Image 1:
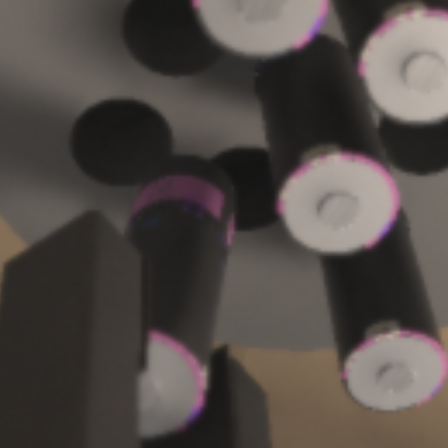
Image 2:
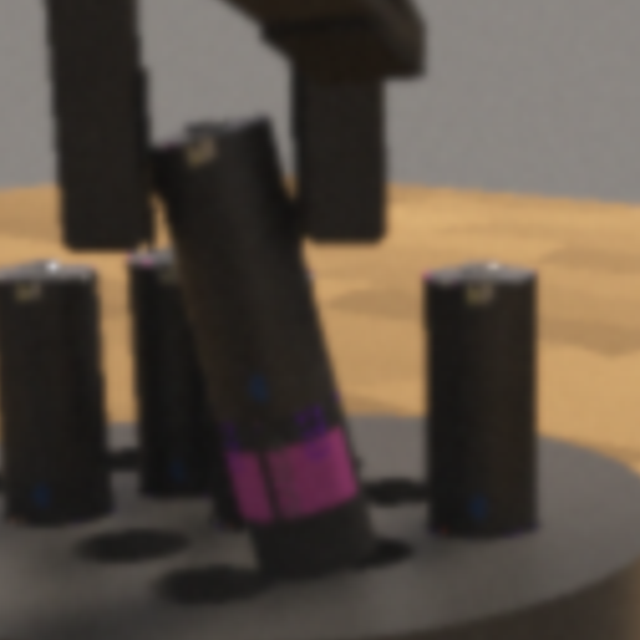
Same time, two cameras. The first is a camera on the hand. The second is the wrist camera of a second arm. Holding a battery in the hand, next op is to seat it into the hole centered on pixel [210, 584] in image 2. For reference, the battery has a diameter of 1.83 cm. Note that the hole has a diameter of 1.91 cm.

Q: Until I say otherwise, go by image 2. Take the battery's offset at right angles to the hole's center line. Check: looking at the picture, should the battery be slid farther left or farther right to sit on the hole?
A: Farther left

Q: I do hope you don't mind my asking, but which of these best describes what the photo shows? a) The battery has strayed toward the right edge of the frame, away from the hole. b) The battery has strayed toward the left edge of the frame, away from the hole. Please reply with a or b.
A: a

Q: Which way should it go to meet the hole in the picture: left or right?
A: Left

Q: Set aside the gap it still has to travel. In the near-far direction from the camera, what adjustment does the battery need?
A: Move it nearer the camera.

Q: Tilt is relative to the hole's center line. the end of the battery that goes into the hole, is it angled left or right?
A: right

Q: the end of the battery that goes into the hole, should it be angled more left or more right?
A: left
